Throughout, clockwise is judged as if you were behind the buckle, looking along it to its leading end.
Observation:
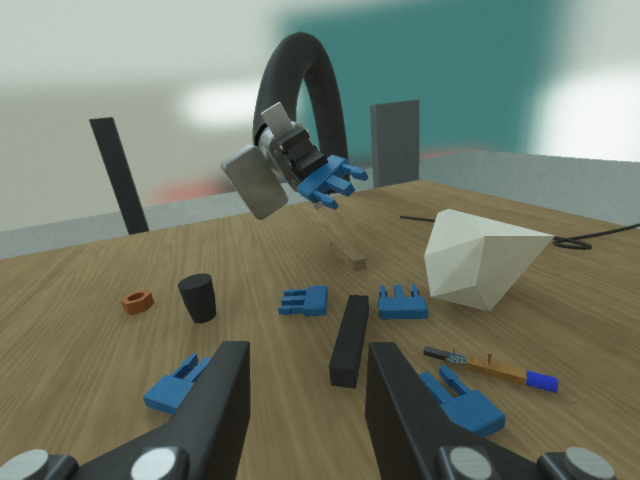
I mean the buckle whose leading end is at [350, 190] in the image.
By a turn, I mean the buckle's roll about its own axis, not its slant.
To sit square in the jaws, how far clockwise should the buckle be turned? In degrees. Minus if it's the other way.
-8
